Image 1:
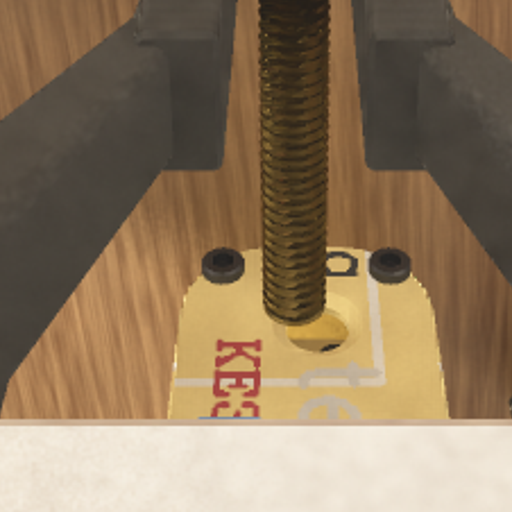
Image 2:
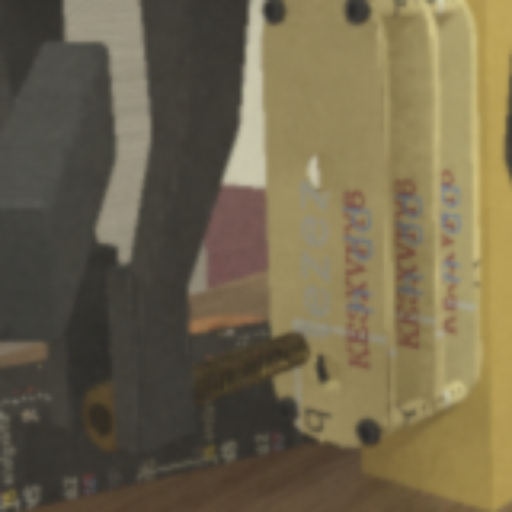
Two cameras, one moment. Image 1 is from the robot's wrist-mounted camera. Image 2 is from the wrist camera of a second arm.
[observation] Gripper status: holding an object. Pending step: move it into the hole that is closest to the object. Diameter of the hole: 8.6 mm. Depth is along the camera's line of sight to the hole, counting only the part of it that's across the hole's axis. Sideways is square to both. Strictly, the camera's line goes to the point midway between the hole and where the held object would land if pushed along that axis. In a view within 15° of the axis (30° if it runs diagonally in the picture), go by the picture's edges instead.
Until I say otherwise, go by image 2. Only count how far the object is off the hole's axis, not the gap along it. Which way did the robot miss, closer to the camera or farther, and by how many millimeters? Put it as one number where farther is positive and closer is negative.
-6.8 mm
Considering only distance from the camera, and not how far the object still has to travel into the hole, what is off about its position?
It is too close to the camera
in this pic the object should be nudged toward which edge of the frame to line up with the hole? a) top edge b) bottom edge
b
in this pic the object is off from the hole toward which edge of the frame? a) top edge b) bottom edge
a
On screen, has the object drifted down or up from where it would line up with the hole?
Up
